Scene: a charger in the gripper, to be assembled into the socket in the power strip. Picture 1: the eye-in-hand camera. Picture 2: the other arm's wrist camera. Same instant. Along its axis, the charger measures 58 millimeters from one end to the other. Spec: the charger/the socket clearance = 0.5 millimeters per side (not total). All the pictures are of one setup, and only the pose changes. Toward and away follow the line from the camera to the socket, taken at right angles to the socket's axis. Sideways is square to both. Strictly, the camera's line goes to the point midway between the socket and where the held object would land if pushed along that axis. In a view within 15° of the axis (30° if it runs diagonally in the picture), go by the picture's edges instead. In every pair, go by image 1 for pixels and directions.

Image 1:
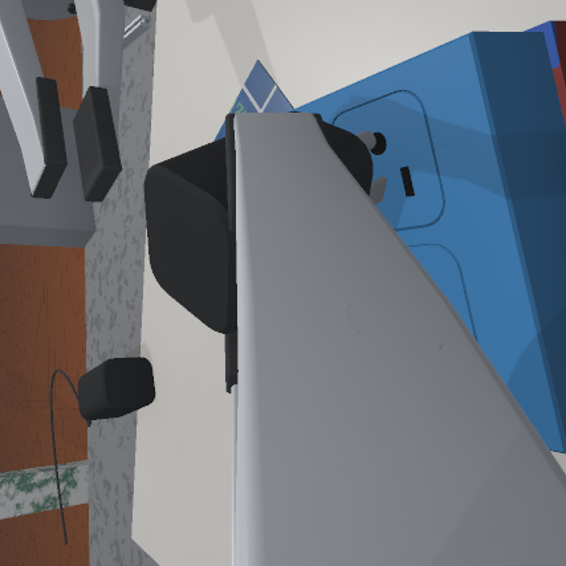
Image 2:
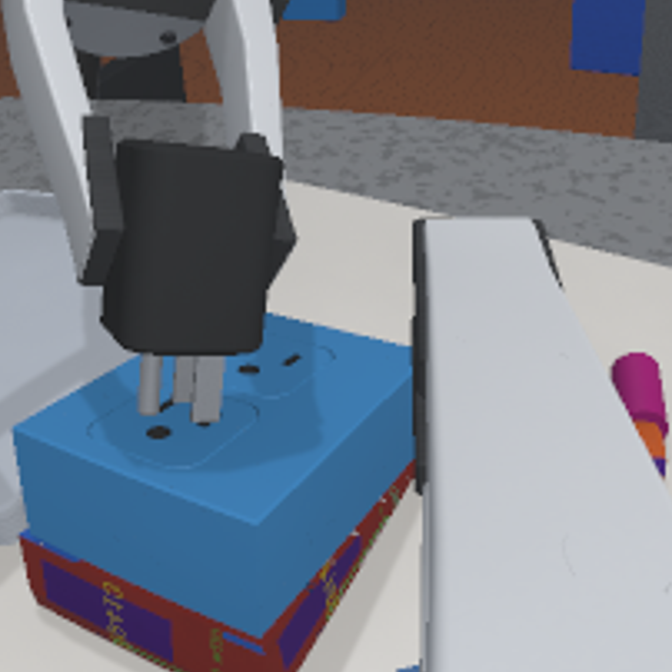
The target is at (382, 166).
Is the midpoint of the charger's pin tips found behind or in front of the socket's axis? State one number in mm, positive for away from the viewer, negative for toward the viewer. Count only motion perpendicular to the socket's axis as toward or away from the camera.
1.7
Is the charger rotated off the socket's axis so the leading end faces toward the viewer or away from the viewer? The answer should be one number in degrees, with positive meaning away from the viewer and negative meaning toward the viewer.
1
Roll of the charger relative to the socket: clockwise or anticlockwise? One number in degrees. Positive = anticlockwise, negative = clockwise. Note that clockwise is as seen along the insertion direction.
-35
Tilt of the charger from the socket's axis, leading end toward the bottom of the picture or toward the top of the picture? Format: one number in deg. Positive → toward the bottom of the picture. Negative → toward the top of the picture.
-12
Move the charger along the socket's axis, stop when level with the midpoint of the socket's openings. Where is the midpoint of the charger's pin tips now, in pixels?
(375, 158)
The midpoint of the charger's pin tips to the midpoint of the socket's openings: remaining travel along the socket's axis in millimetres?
3.9 mm

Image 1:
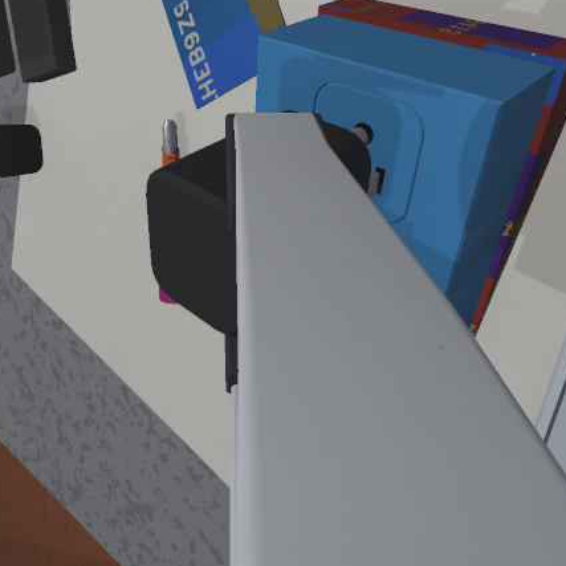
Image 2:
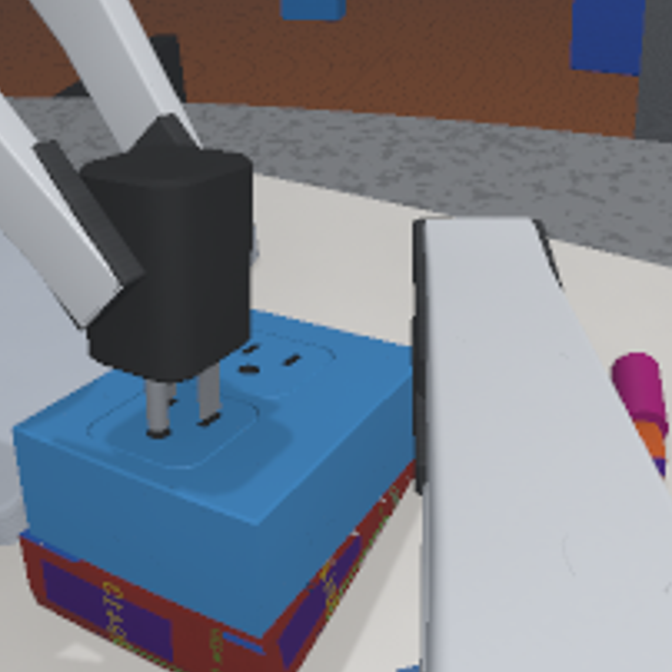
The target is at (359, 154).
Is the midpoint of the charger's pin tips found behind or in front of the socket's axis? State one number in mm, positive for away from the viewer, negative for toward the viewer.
0.0
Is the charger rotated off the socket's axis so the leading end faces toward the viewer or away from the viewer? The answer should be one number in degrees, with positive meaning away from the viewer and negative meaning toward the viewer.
0
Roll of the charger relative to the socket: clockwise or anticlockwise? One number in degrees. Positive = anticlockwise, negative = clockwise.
0
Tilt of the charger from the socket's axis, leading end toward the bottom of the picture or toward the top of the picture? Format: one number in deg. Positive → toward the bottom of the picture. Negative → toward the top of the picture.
0
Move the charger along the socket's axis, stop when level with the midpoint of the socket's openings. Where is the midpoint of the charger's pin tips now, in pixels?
(359, 154)
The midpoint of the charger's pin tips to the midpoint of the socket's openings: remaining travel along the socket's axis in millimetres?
1.3 mm

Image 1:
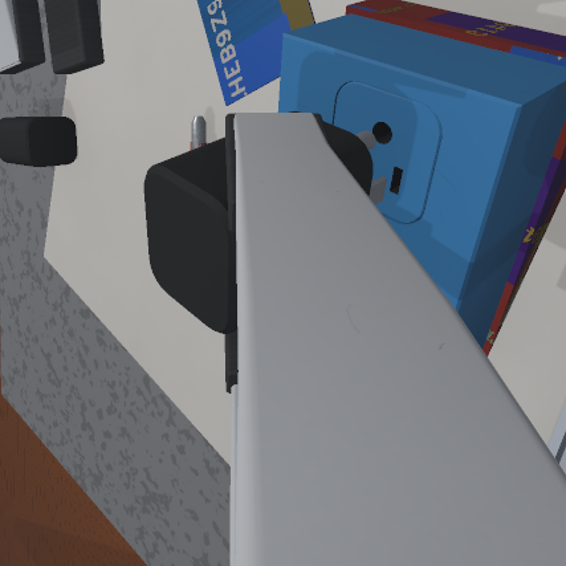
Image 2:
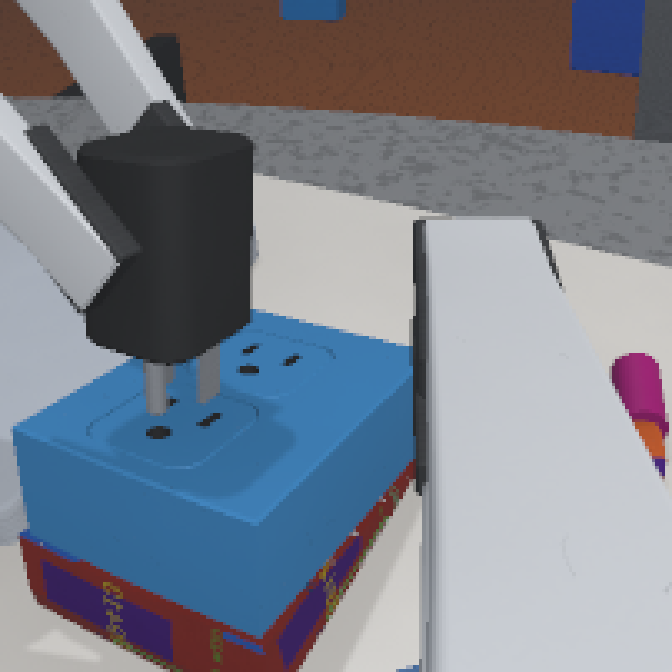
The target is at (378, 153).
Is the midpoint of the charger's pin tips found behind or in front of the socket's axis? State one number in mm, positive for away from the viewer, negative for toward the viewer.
0.0
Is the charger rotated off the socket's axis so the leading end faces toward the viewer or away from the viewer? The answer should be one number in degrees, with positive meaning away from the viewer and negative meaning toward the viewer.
0
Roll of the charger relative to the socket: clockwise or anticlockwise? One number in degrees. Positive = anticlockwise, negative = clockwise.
0
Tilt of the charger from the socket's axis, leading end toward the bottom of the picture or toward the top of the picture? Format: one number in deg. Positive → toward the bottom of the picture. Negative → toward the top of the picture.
0
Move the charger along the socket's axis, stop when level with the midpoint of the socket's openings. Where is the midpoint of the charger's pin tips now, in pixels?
(378, 153)
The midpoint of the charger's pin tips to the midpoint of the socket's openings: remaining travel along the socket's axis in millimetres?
5.5 mm

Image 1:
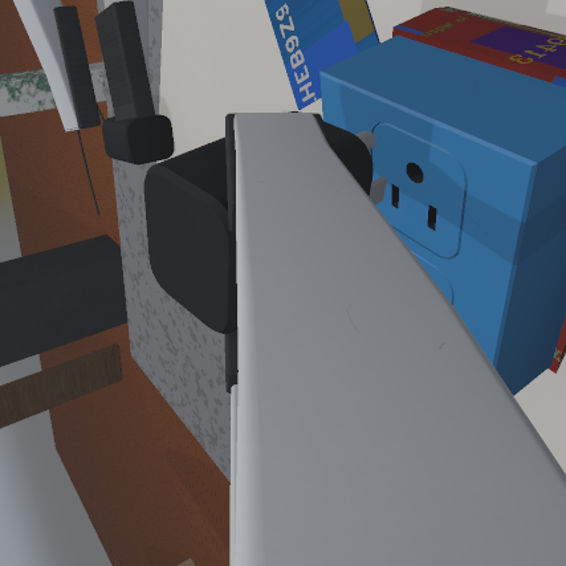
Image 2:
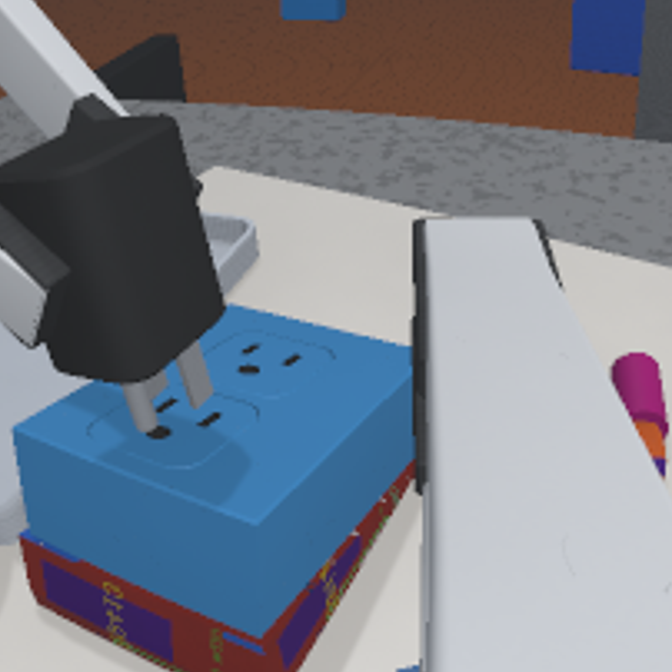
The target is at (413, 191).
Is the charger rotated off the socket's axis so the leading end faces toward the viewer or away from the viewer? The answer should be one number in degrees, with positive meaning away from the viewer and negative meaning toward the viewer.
14
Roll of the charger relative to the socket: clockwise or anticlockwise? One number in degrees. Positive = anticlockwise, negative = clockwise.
-2
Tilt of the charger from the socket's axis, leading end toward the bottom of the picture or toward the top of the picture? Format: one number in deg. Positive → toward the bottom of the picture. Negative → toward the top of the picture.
0
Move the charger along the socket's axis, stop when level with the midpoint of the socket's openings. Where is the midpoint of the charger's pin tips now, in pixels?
(395, 144)
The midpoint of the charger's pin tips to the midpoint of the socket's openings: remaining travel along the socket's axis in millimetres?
10.1 mm

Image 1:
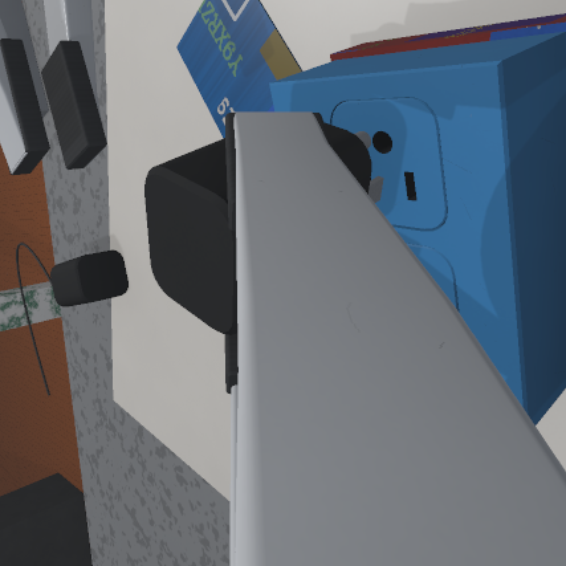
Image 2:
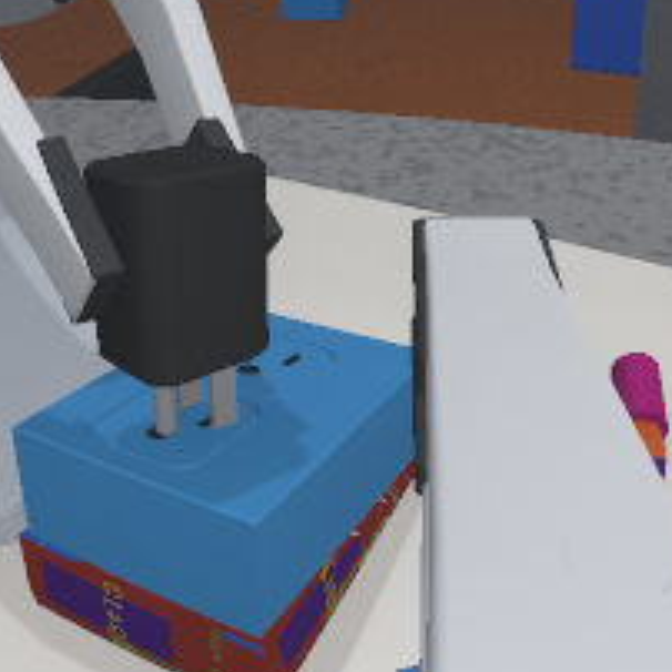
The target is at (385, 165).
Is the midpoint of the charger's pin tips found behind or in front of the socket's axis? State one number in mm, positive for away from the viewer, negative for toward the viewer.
4.2
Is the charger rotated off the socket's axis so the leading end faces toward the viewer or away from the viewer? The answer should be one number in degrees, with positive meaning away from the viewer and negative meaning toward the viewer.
2
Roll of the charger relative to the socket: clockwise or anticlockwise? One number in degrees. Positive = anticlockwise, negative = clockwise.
-18
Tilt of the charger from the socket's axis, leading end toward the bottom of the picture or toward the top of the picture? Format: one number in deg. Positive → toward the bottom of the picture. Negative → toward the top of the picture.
-1
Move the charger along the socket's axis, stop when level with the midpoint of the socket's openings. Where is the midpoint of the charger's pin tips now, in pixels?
(366, 158)
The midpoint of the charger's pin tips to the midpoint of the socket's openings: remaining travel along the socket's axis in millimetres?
2.2 mm
